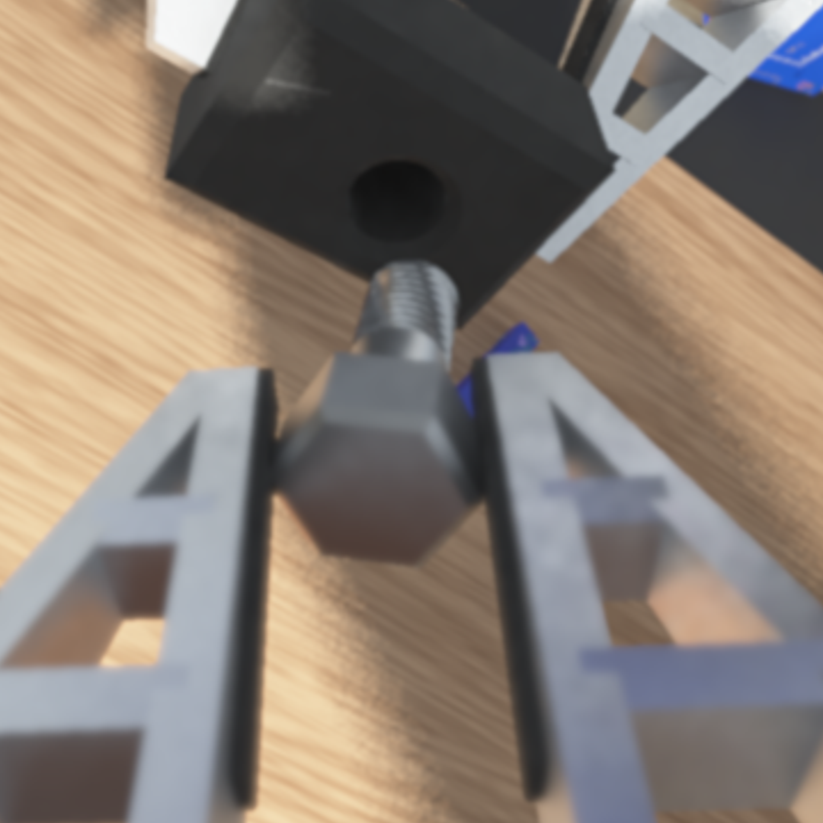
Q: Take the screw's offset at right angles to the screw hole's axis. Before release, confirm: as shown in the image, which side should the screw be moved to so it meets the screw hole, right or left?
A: Left

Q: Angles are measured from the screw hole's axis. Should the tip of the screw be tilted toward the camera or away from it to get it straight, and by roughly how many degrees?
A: Toward the camera, 13.0°

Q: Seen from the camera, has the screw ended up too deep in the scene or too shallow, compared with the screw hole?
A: Too deep

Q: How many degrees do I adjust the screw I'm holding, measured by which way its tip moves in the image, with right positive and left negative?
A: -7.9°

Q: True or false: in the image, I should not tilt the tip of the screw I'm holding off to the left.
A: False

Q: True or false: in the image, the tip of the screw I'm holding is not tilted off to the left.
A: True
